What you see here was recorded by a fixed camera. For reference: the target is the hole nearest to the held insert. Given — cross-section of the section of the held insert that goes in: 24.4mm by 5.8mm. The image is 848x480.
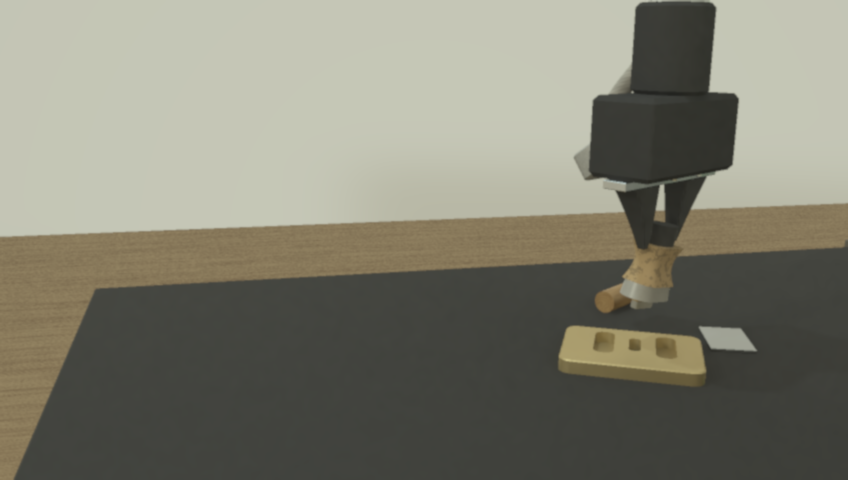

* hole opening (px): (634, 344)
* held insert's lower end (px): (640, 307)
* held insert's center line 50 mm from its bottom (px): (658, 244)
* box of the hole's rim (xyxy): [628, 338, 641, 351]
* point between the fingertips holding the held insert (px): (657, 244)
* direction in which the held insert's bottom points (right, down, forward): [-0.21, 0.96, 0.20]
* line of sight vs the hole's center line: 70 degrees

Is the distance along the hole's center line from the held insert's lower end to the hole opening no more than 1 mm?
no
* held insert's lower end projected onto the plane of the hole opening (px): (638, 342)

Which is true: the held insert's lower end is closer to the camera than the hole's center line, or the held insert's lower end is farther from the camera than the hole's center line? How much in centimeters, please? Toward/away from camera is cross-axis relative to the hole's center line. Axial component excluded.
Hard to tell from this view: somewhere between 0.3 cm closer and 0.7 cm farther. A closer look or another angle would help.

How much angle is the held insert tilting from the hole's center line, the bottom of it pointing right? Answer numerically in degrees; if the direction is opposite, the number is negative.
-10

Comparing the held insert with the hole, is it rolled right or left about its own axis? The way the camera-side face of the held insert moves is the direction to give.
left

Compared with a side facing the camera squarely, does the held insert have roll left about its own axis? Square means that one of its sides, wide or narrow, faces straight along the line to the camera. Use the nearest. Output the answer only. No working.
yes

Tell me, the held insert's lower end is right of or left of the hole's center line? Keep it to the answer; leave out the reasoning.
right

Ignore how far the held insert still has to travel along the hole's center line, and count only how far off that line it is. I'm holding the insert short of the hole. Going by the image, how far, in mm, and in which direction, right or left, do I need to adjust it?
2 mm, left
